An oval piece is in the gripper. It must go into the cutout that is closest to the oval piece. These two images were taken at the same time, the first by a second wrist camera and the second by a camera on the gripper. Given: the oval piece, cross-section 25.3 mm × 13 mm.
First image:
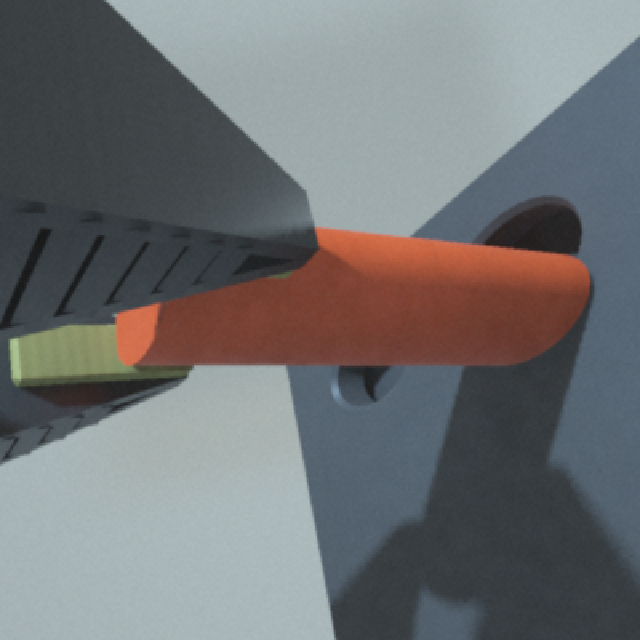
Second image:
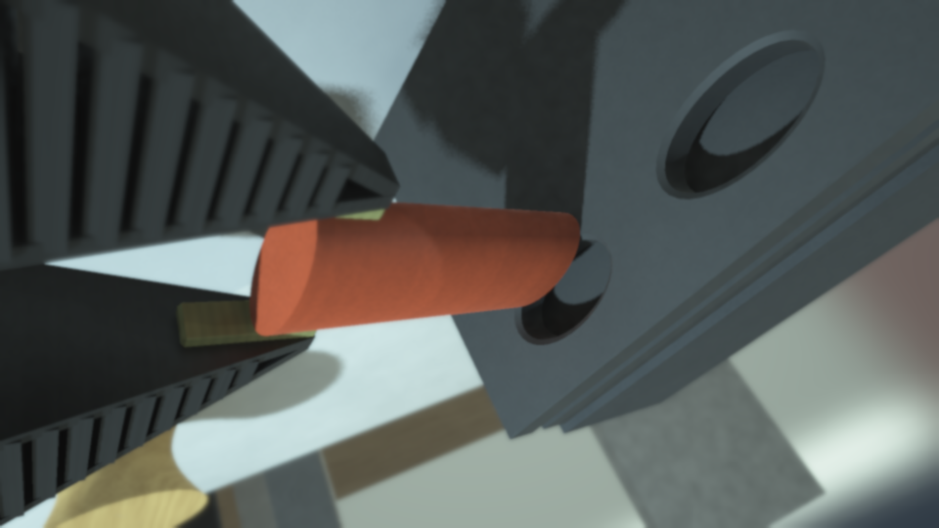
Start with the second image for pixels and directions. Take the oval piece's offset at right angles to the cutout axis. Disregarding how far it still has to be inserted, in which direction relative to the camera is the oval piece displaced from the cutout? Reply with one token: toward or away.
away
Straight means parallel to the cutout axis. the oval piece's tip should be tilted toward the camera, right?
yes
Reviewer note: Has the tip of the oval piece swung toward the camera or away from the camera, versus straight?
The tip has swung 3° away from the camera.
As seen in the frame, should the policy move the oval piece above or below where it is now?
Below
